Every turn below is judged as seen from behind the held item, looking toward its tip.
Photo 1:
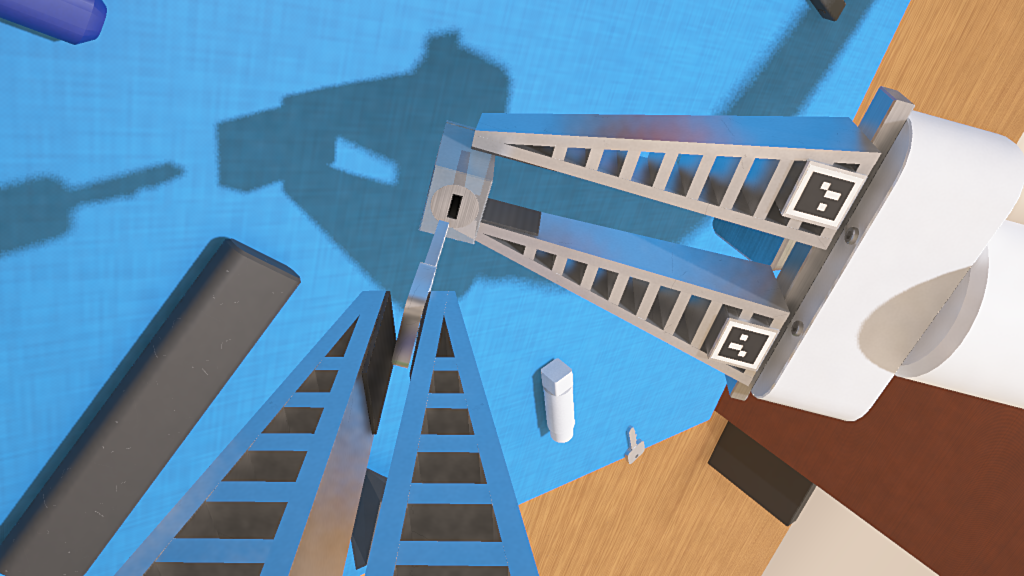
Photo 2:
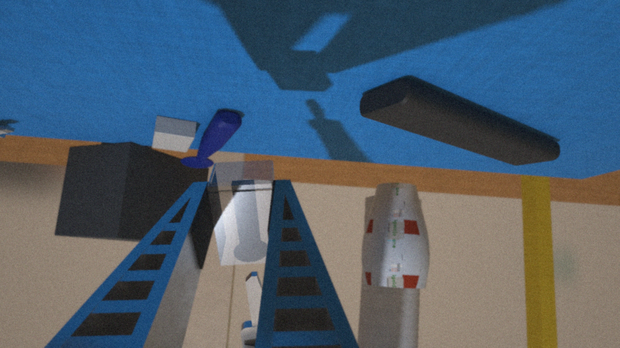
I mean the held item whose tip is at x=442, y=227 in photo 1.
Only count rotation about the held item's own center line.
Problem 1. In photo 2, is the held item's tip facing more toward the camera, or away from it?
toward

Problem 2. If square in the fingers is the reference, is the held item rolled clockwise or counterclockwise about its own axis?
clockwise

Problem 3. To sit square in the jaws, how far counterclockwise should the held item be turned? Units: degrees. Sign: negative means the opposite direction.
16.3
